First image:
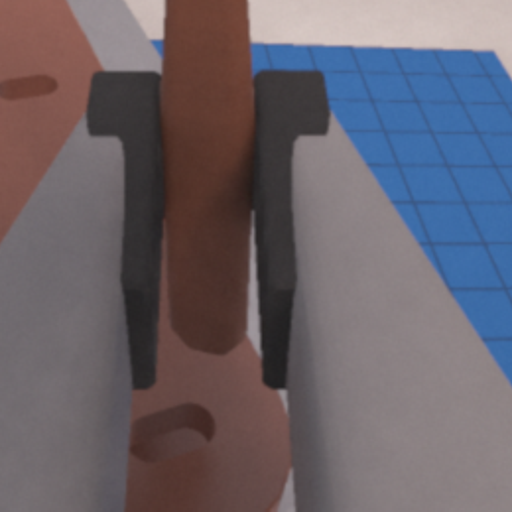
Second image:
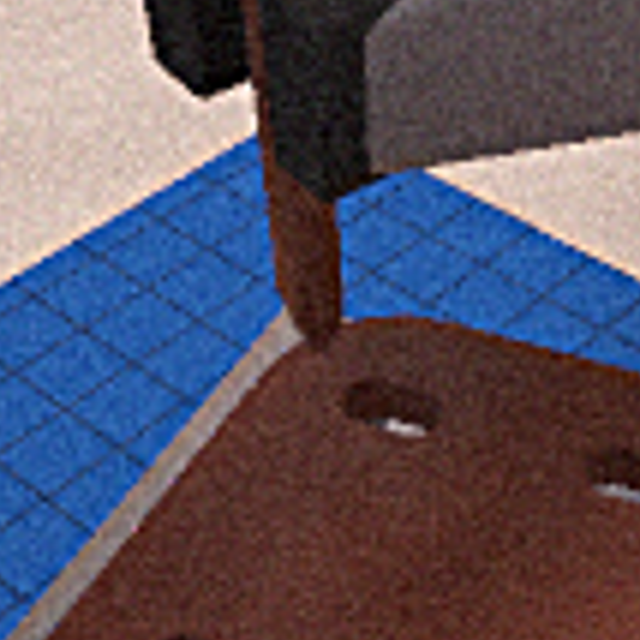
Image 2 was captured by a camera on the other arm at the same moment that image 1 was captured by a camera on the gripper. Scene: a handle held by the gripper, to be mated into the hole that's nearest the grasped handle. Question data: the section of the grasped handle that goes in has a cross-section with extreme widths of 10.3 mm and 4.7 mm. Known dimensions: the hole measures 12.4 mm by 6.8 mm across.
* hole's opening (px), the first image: (171, 431)
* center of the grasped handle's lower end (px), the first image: (208, 343)
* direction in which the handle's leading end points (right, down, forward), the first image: [0.01, 0.79, 0.61]
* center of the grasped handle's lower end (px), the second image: (313, 331)
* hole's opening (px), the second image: (391, 406)
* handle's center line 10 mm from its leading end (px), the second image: (306, 255)
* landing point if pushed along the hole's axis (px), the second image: (332, 414)
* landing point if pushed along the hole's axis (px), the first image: (198, 397)

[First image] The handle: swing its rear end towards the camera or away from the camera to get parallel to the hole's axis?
away

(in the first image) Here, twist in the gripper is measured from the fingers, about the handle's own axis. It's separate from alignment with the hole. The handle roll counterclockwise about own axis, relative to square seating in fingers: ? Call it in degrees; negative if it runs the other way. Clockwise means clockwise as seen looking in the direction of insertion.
-15

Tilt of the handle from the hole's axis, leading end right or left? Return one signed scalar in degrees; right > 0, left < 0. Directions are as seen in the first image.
6

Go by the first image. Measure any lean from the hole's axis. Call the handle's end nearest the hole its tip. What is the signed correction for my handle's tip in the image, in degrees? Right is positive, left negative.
-6°

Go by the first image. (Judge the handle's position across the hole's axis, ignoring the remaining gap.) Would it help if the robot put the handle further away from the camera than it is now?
No

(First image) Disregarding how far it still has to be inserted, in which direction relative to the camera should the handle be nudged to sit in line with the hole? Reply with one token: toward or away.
toward

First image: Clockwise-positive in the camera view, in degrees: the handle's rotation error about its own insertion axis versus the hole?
38°

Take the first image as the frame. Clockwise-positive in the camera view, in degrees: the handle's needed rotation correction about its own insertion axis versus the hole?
-38°
